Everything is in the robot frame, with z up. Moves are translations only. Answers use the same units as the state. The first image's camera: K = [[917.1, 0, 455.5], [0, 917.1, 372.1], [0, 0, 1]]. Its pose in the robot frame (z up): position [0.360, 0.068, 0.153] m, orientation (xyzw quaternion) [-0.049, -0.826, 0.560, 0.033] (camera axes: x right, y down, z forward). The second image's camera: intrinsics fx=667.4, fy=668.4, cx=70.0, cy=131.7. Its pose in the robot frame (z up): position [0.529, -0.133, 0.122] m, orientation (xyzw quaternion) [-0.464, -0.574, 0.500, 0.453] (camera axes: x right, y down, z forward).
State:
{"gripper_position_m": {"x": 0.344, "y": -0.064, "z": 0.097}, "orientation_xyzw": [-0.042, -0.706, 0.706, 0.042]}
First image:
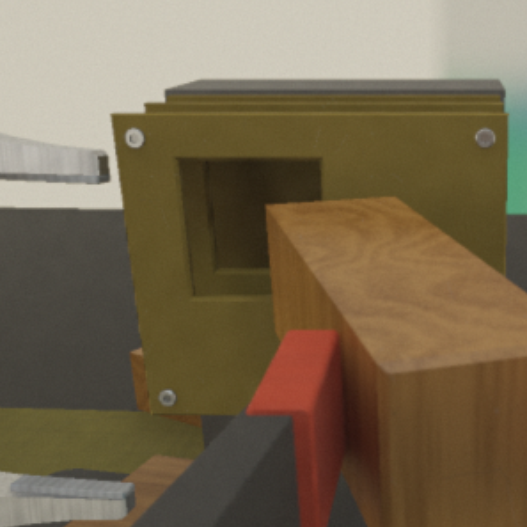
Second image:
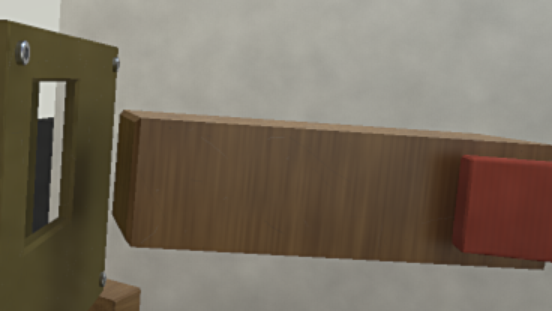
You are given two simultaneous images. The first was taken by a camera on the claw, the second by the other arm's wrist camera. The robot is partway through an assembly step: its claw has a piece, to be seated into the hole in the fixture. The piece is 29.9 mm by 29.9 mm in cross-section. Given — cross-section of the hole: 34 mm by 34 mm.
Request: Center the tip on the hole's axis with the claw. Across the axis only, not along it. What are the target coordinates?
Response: {"x": 0.365, "y": -0.066, "z": 0.102}
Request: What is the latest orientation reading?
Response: [-0.042, -0.706, 0.706, 0.042]
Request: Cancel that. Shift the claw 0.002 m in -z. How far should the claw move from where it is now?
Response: {"x": 0.000, "y": 0.000, "z": -0.002}
